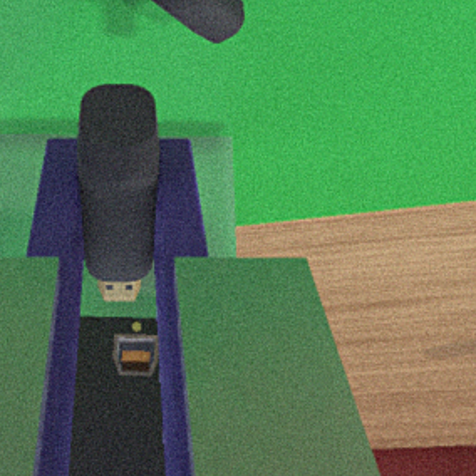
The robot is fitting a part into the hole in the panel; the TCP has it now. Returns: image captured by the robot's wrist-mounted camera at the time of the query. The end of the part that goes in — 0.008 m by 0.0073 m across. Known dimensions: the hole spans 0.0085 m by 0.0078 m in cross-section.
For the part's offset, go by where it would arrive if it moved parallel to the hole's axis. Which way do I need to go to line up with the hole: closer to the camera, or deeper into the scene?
Closer to the camera.

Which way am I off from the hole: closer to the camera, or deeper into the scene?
Deeper into the scene.

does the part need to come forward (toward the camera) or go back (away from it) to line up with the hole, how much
forward, 0.9 mm

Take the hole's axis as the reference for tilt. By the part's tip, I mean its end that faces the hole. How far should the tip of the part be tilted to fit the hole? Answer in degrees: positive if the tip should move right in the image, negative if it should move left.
+2°

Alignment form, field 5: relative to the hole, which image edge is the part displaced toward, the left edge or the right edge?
Left edge

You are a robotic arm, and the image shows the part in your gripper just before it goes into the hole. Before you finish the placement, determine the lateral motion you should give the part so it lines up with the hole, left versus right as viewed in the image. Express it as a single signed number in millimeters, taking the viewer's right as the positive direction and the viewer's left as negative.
+2.5 mm

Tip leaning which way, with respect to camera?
Toward the camera.
